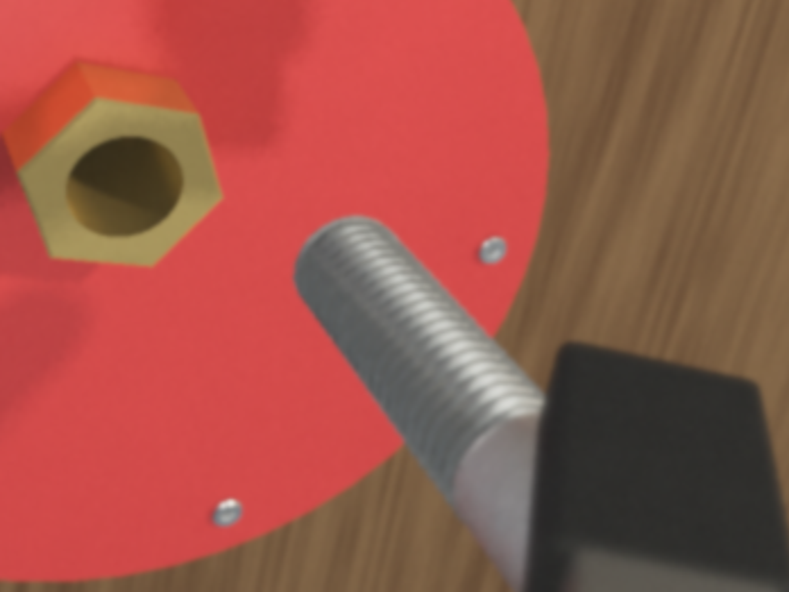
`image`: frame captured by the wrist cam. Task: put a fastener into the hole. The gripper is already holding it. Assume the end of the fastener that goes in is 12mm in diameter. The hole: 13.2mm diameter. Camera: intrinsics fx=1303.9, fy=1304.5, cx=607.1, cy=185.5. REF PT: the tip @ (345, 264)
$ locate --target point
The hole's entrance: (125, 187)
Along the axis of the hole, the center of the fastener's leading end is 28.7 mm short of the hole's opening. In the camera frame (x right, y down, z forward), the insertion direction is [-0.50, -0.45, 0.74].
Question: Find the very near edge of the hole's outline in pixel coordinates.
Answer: (96, 144)
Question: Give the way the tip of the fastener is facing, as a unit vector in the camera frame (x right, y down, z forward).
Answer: [-0.51, -0.39, 0.77]
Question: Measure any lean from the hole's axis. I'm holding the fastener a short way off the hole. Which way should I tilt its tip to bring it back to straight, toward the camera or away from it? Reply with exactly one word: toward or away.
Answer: toward
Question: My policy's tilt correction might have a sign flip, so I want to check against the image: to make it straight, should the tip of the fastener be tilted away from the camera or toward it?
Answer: The tip should be tilted toward the camera.
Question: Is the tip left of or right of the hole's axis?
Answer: Right
